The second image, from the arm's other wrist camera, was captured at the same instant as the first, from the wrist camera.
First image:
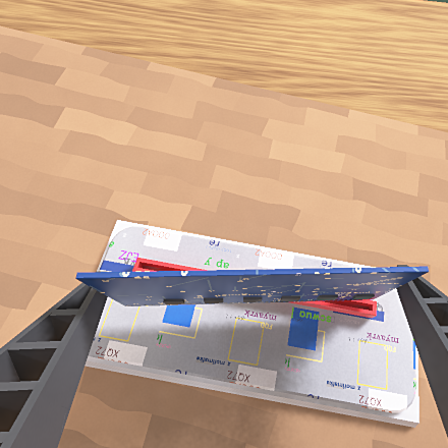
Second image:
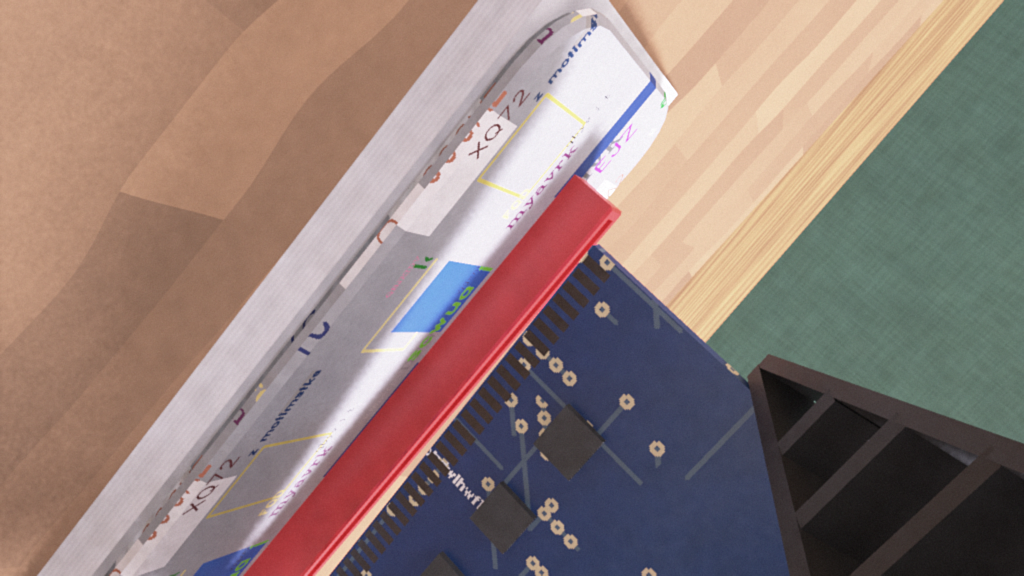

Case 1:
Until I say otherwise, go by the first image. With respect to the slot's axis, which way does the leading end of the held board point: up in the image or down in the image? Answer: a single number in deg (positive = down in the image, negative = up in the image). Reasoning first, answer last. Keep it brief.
Leading end at (253, 301)
50 mm back along its center line: (260, 274)
If it were straight, that would be at (257, 273)
The difference has a component of 1.0 px down in the image
At about 3.61 px/mm, that's 1.0 / 3.61 = 0.3 mm
Its tail end leans asin(0.3 / 50) = 0° that way
=> 0

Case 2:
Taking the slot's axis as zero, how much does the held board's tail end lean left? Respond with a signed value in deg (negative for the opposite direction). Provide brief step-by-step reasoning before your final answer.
Leading end at (253, 301)
50 mm back along its center line: (260, 274)
If it were straight, that would be at (257, 273)
The difference has a component of 3.8 px right
At about 3.49 px/mm, that's 3.8 / 3.49 = 1.1 mm
Its tail end leans asin(1.1 / 50) = 1° that way, so its leading end points left
=> -1

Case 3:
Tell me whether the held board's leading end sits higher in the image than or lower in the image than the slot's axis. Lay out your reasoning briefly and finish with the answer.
Leading end at (253, 301), slot at (255, 286)
Gap along the axis ≈ 3.5 mm
Pushed straight in, it lands at (253, 302)
Its miss has a component of 16.3 px down in the image
Scale that way ≈ 2.59 px/mm
Offset = 16.3 / 2.59 = 6.3 mm
=> lower

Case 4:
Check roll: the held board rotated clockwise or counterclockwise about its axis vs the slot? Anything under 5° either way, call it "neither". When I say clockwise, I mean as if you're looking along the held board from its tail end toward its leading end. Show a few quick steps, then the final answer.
Across its leading end, its midline runs from (133, 304) to (366, 297)
Matched to the slot, that would run from (139, 279) to (367, 322)
So it's rolled about 11° counterclockwise
=> counterclockwise
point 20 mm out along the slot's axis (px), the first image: (256, 275)
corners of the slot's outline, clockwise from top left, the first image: (143, 262), (368, 303), (368, 310), (141, 268)
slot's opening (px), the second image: (386, 485)
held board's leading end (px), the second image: (379, 514)
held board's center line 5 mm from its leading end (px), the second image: (403, 541)
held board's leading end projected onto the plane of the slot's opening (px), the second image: (362, 495)

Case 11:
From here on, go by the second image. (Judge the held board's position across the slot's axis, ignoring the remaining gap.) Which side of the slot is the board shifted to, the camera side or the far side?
The camera side, 5.4 mm.
